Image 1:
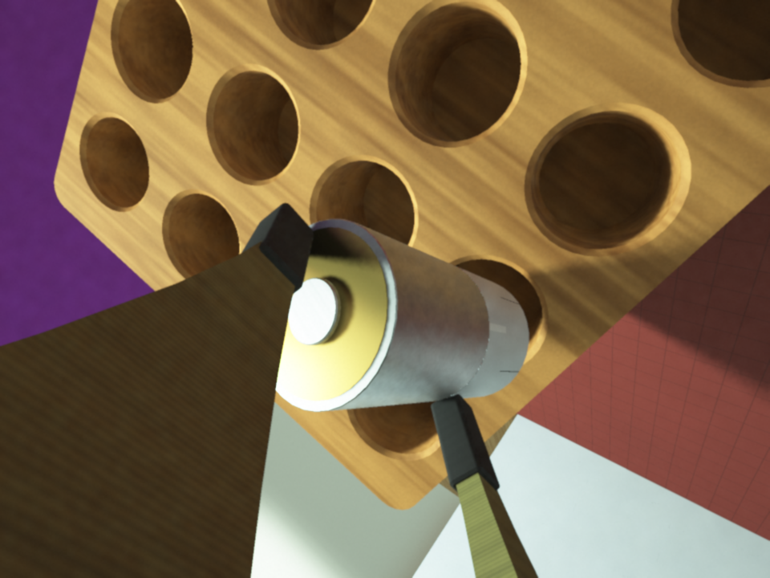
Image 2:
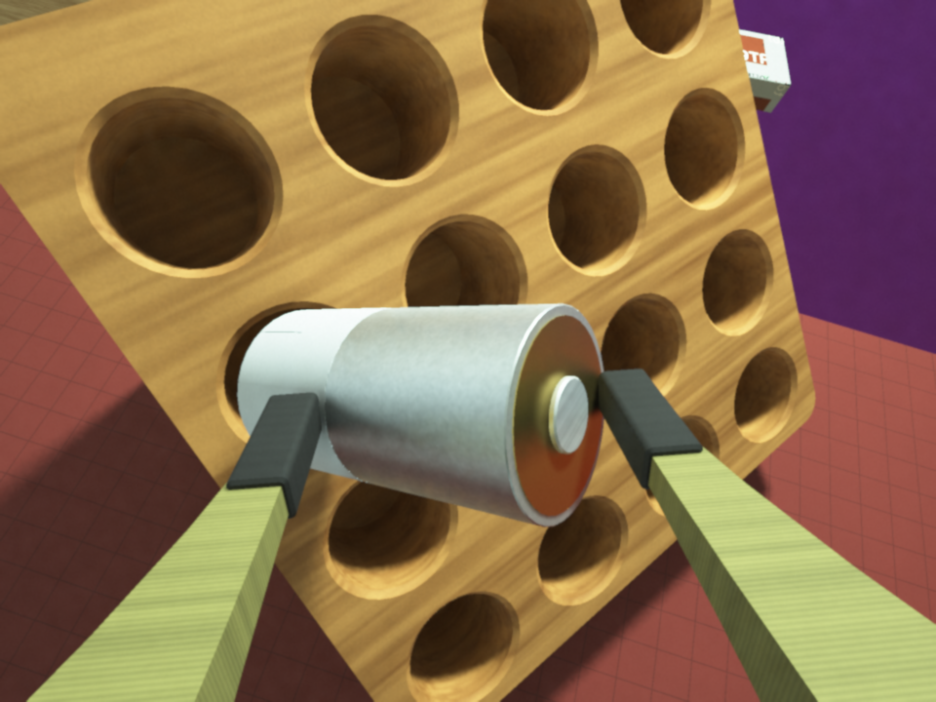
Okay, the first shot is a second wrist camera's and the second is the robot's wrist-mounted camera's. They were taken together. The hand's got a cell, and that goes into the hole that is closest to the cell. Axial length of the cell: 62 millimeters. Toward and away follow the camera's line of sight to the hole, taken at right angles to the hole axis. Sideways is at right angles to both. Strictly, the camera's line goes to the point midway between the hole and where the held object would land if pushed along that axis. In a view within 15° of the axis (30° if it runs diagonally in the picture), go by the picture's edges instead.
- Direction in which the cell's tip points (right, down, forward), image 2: [-0.81, -0.03, 0.59]
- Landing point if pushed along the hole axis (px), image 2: [298, 375]
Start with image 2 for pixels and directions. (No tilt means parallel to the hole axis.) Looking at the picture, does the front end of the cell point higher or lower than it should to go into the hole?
lower
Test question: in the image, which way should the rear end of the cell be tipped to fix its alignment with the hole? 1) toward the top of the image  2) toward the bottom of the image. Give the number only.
2
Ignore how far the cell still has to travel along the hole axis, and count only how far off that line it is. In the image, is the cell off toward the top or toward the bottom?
Top
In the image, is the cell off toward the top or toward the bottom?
Top
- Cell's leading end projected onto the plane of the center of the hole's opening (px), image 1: [478, 322]
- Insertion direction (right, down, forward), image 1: [0.37, -0.26, 0.89]
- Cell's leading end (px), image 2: [307, 386]
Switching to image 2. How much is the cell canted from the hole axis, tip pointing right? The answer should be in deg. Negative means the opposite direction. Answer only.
-27
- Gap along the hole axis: 13 mm
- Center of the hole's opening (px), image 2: [304, 381]
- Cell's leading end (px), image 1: [470, 336]
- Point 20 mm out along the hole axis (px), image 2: [321, 400]
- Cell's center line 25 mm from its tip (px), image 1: [425, 329]
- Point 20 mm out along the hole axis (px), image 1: [468, 340]
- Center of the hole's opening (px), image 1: [481, 316]
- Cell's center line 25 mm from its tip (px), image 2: [391, 395]
